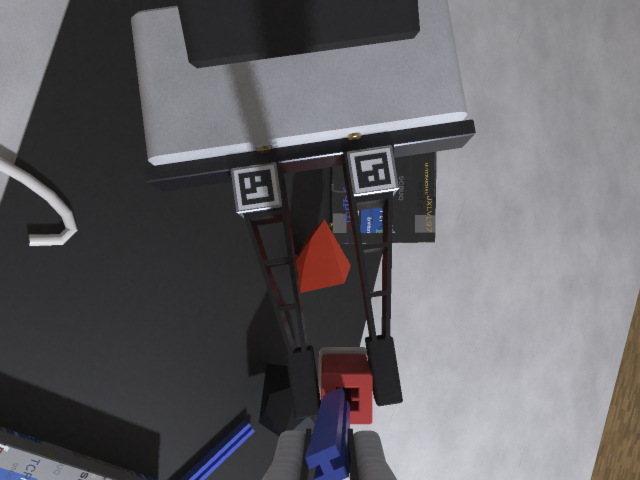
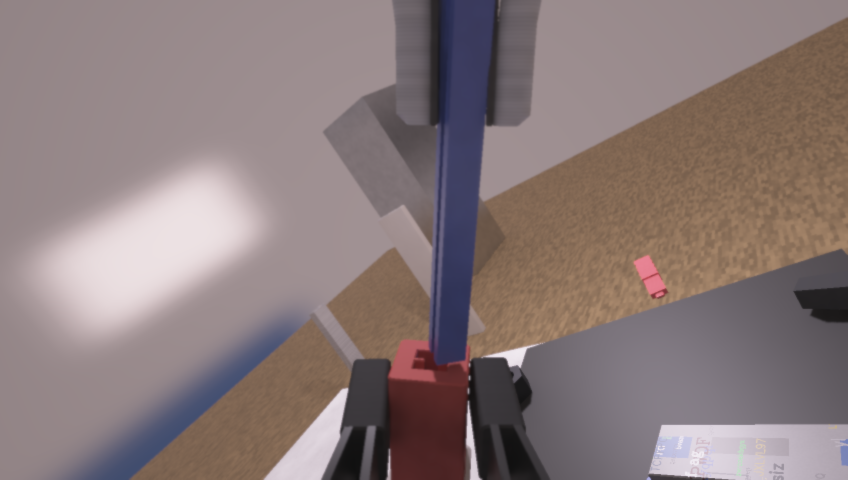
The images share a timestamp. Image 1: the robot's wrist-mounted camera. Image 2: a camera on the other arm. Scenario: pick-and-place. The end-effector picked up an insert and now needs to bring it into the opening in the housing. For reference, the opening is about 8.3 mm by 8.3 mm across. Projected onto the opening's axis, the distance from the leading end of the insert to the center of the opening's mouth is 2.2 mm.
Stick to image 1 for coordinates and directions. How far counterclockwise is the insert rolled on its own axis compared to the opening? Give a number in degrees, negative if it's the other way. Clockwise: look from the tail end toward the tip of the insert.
23.6
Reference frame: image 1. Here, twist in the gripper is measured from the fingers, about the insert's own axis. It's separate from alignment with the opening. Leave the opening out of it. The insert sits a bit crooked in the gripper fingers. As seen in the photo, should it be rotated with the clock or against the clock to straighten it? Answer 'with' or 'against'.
with
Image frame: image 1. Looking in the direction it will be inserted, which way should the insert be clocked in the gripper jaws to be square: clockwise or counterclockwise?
Clockwise
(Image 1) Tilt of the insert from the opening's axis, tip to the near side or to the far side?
Far side
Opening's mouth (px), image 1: [346, 399]
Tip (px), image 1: [336, 400]
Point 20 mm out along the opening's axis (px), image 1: [348, 417]
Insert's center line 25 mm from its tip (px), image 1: [334, 415]
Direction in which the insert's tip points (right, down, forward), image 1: [0.04, 0.11, 0.99]
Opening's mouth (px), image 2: [431, 359]
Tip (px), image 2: [446, 353]
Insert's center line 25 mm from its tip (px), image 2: [452, 263]
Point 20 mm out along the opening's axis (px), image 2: [432, 285]
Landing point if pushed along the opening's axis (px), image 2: [446, 361]
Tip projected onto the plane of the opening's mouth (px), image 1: [336, 399]
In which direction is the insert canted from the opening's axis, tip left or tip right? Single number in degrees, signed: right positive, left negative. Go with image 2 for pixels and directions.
-1.6
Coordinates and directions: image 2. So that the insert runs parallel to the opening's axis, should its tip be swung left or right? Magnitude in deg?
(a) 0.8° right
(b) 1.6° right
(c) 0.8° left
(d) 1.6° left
b
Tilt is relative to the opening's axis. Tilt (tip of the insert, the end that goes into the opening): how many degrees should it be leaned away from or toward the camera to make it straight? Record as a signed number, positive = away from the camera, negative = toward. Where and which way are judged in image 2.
-6.4°
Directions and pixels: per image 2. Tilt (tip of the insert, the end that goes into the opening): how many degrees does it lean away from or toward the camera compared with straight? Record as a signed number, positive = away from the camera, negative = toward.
6.4°
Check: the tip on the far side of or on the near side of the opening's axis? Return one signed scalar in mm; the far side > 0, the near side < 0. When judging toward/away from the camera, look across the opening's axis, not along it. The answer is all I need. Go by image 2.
-0.4
